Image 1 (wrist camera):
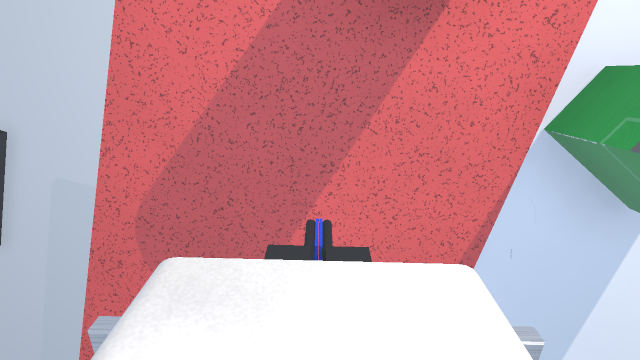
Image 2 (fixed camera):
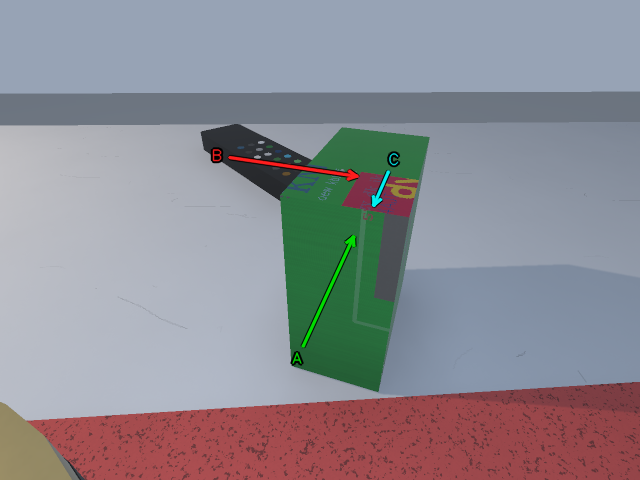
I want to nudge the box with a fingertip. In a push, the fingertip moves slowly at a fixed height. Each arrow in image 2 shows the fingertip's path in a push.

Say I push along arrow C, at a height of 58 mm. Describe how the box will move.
It slides along with almost no turn.
